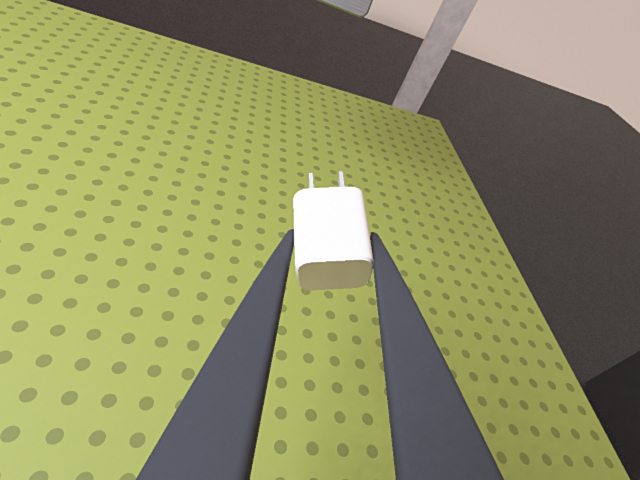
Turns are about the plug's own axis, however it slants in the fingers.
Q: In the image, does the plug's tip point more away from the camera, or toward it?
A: away
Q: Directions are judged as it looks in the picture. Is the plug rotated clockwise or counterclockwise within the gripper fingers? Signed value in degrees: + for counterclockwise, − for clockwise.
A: +0.2
